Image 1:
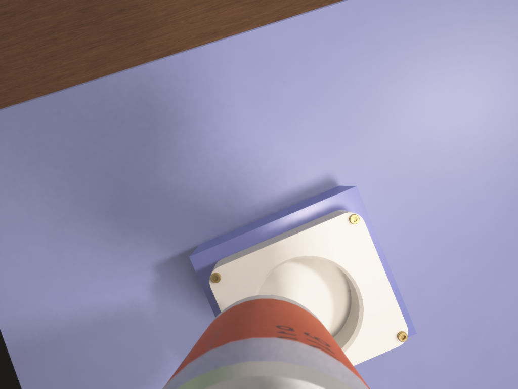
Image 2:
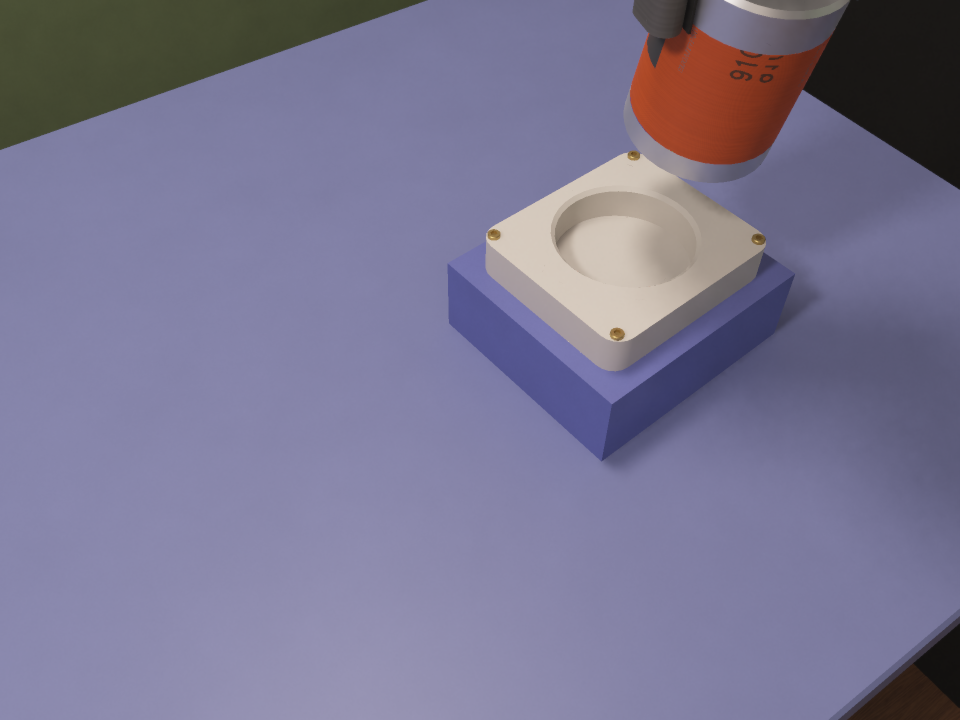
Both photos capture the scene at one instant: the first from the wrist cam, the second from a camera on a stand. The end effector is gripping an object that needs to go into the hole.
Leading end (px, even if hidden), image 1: (266, 367)
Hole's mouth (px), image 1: (308, 311)
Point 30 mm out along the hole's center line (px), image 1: (318, 334)
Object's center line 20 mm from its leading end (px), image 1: (266, 387)
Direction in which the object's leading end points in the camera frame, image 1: [0.02, 0.17, 0.99]
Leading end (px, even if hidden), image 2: (695, 128)
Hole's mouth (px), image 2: (625, 233)
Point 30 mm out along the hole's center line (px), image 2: (634, 183)
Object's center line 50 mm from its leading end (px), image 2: (734, 38)
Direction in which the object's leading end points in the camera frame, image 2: [-0.12, 0.50, 0.86]
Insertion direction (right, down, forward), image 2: [-0.01, 0.65, 0.76]
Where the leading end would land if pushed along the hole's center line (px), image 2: (676, 215)
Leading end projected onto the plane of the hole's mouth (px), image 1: (262, 319)
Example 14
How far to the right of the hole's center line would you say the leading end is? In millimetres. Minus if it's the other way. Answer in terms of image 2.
22
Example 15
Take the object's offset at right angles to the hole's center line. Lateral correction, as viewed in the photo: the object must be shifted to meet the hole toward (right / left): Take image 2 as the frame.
Left
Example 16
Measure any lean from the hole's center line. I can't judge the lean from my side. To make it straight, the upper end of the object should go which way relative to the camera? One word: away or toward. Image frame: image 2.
away
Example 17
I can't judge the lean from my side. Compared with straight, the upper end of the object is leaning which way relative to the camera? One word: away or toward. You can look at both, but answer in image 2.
toward
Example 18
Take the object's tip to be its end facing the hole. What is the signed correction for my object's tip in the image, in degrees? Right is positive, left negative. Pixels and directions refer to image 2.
8°
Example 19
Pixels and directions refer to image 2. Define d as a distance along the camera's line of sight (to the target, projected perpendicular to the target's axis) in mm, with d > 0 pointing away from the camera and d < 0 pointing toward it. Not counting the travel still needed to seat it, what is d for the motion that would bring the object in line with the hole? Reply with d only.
-19
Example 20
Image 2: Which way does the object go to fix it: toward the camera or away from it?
Toward the camera, 19 mm.
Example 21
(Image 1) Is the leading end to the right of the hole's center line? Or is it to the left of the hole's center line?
Left
